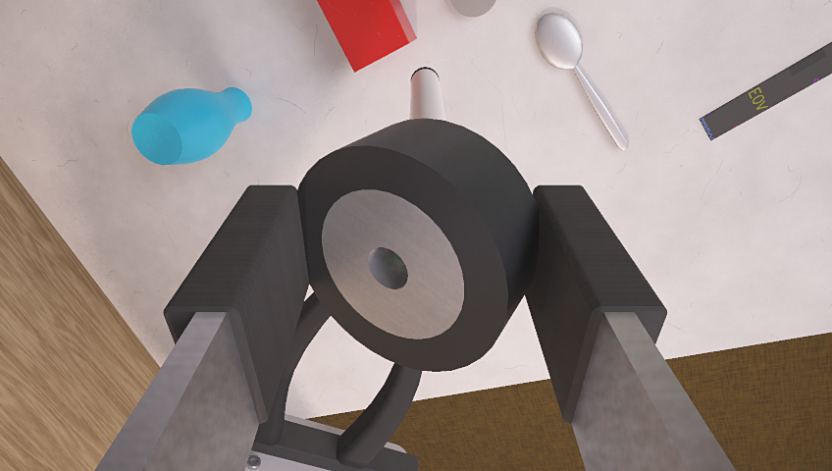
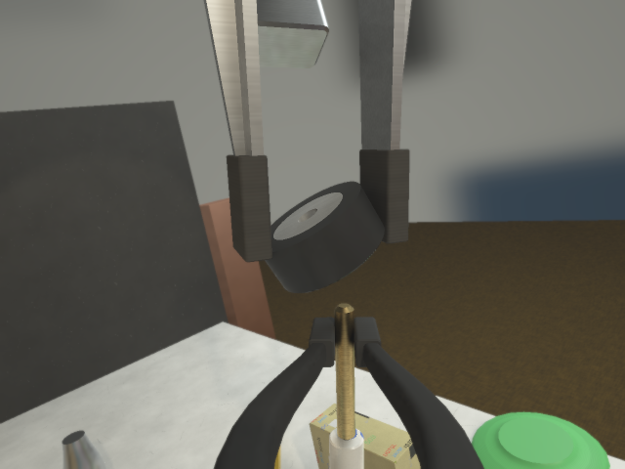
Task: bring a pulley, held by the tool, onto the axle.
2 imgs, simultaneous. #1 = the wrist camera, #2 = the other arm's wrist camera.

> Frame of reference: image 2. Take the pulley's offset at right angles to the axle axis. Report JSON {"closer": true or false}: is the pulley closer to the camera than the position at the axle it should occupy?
{"closer": false}
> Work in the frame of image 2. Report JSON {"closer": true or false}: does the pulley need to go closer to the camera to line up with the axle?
{"closer": true}
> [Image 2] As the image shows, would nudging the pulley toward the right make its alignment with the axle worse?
No
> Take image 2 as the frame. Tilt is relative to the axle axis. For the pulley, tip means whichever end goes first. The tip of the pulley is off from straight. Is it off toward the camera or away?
away
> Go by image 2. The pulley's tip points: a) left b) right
b
